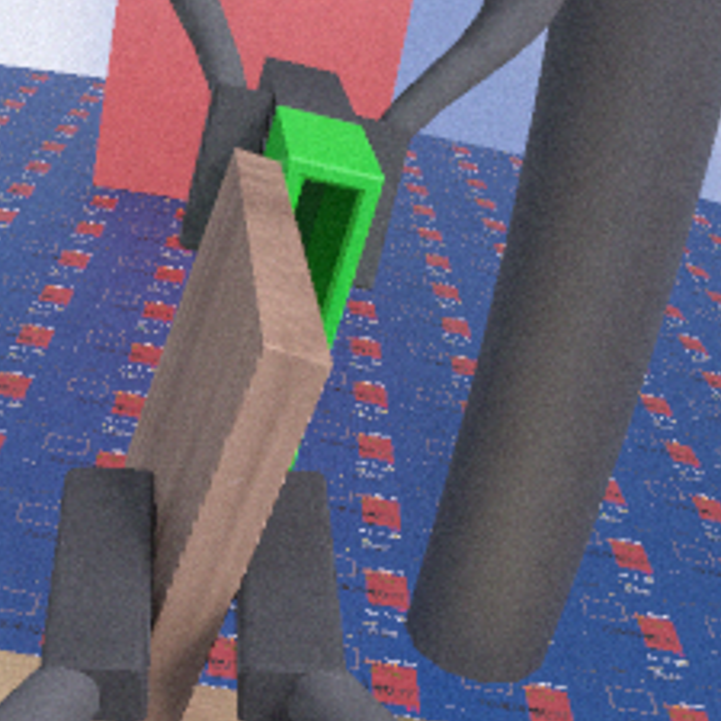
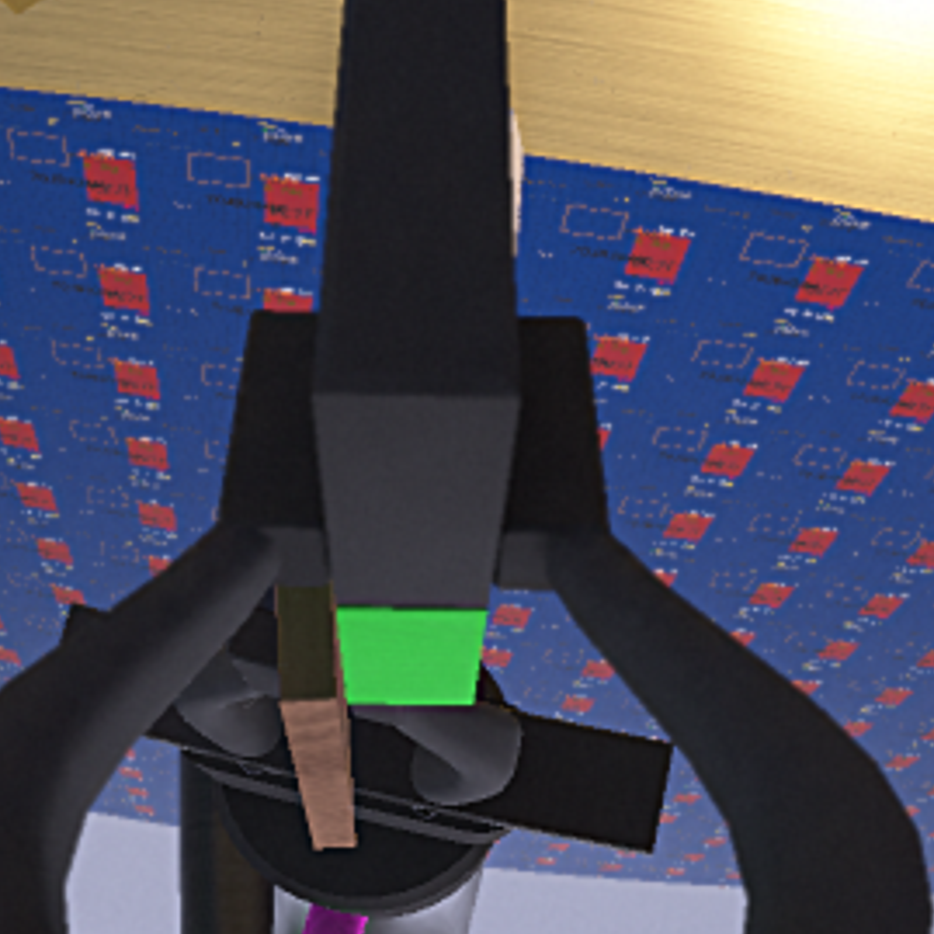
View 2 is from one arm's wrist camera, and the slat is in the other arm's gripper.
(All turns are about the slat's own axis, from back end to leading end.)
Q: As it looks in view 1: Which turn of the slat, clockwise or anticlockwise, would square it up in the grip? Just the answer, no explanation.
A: Anticlockwise
